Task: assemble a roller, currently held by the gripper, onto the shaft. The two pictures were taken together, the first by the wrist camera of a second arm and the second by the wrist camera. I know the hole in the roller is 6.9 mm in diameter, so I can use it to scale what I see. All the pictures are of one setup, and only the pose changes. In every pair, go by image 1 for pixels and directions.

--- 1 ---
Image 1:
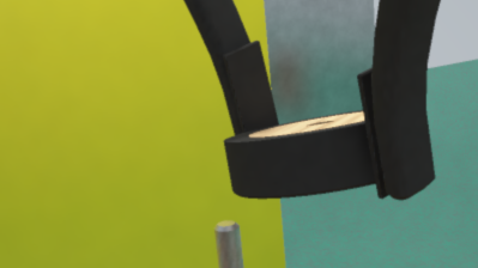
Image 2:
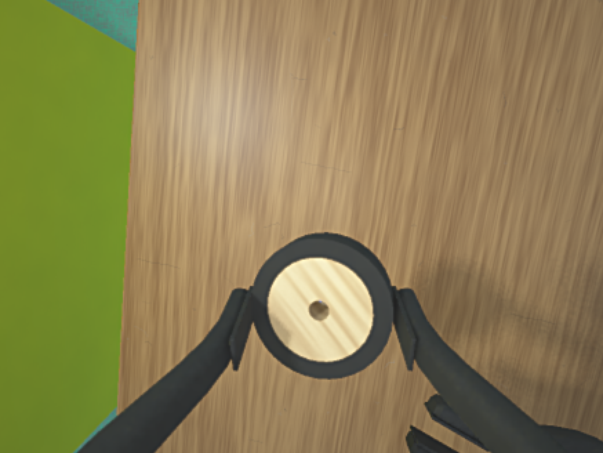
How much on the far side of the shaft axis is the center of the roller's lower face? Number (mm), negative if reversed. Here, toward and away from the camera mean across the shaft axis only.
13.9
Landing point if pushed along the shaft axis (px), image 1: (329, 196)

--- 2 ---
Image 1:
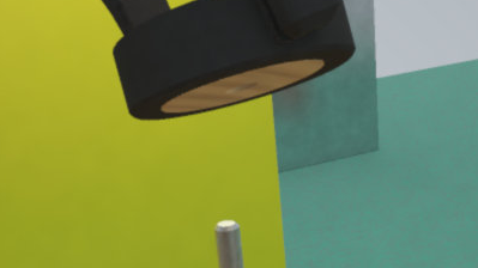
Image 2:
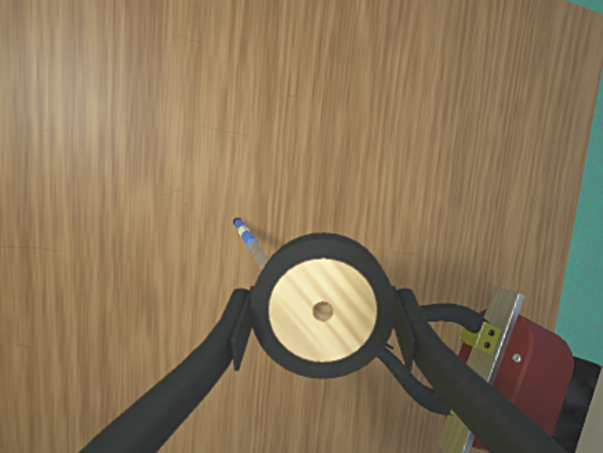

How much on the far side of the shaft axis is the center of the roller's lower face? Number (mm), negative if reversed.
-10.1
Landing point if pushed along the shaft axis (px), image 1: (256, 235)

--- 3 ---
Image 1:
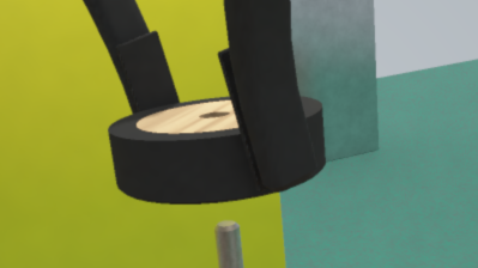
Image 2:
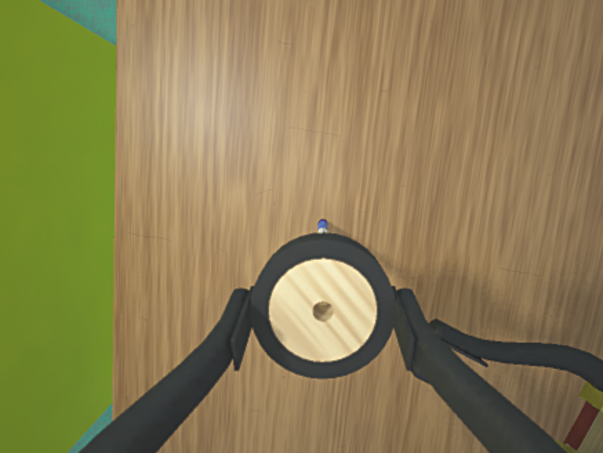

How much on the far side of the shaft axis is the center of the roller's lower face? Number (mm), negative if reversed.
0.0
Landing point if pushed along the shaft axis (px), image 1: (226, 223)

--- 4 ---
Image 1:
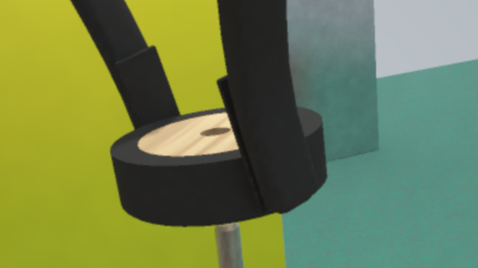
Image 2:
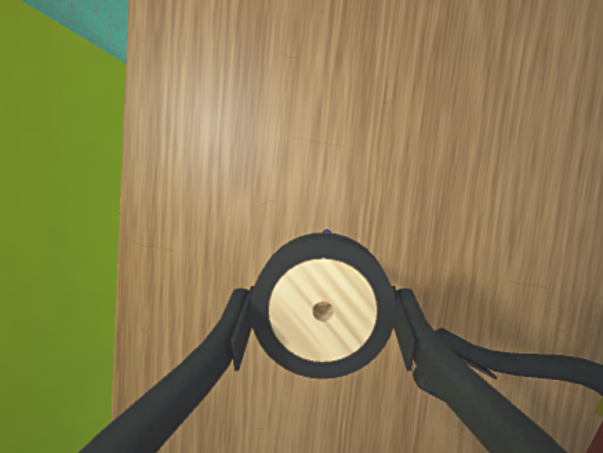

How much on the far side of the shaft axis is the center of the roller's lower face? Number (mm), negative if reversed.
0.1
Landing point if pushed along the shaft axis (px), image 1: (227, 223)

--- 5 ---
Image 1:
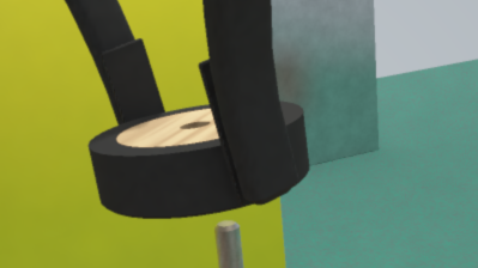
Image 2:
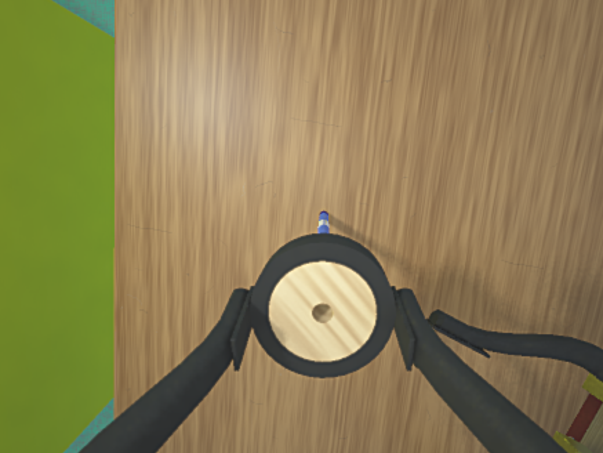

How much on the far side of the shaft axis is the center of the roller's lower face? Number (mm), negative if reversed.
-2.2
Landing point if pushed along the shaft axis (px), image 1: (209, 228)
